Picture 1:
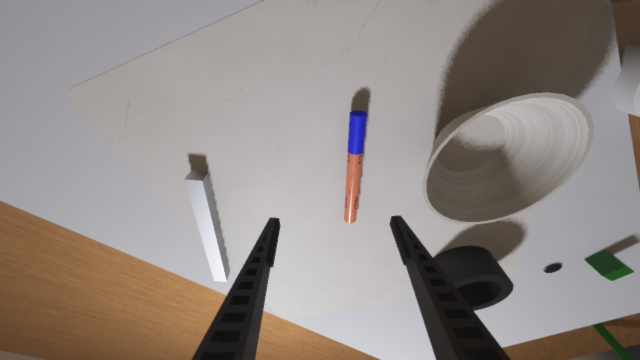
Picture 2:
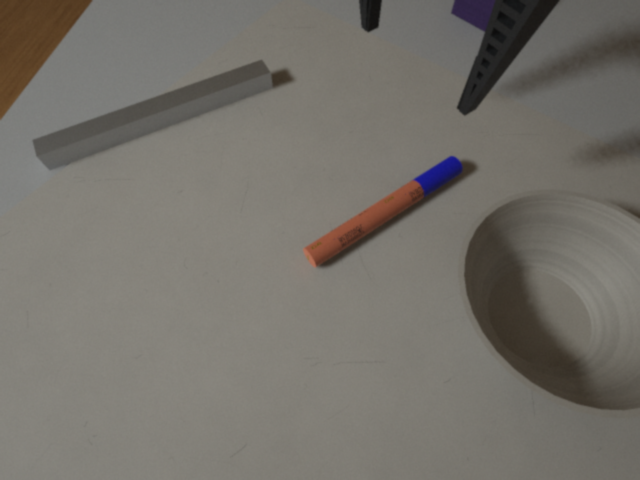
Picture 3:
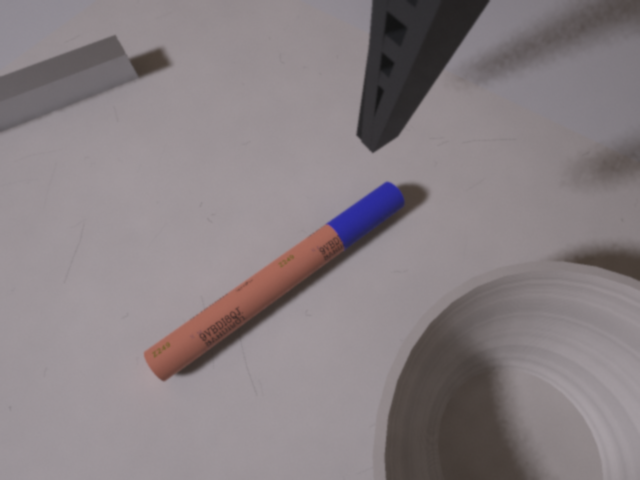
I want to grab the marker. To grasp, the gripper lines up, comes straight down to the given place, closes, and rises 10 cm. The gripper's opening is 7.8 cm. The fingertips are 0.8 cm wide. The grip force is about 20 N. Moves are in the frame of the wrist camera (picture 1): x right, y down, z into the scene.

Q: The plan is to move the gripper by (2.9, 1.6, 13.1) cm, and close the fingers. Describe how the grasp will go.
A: It's held firmly, and lifts cleanly.

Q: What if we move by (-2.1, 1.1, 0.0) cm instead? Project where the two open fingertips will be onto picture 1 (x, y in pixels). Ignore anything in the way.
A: (250, 237) and (360, 235)

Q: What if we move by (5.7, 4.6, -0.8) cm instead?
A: (363, 292) and (479, 290)
